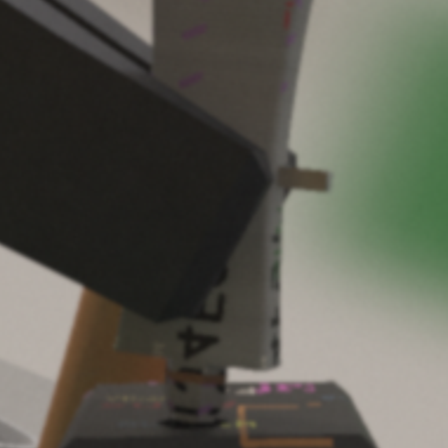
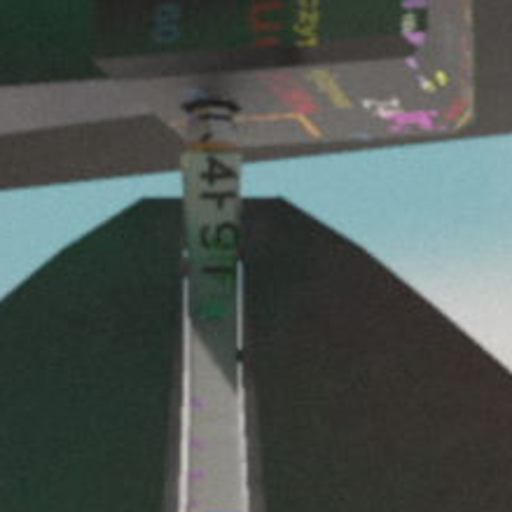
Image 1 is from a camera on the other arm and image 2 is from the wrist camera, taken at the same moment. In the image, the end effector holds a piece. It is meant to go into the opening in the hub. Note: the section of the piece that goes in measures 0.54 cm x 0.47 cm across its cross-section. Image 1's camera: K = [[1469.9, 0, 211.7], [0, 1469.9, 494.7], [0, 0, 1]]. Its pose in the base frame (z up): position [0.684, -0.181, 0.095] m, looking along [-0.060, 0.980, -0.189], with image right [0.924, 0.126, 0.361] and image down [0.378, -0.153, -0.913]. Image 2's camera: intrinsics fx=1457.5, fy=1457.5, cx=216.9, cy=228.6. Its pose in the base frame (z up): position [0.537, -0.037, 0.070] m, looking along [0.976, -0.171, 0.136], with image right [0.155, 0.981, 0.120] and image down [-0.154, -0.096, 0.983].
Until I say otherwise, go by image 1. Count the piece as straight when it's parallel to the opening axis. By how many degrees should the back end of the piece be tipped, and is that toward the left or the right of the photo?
6.2°, toward the left.
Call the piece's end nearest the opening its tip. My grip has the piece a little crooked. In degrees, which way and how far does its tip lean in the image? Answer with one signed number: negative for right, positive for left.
6.2°
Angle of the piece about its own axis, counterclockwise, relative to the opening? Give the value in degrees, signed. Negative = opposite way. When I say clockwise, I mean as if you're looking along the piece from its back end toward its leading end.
-18.3
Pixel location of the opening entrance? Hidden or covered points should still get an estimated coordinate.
(192, 422)
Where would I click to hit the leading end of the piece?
(191, 418)
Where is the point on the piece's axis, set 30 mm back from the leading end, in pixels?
(227, 45)
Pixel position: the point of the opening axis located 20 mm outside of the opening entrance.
(188, 177)
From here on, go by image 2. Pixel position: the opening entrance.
(210, 107)
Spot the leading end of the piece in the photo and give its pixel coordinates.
(210, 111)
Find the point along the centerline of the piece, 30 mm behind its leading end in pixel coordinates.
(214, 433)
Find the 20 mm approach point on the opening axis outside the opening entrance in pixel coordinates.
(205, 318)
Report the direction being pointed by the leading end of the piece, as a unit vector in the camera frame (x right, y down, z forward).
[-0.01, -0.99, 0.12]
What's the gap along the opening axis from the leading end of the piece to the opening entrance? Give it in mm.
0 mm
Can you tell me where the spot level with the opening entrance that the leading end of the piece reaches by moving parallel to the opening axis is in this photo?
(210, 107)
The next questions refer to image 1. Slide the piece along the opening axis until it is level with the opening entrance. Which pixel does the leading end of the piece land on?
(192, 422)
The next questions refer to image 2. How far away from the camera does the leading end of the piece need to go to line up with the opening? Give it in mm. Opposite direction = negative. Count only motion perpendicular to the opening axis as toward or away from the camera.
0
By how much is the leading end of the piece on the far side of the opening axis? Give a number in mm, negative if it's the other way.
0
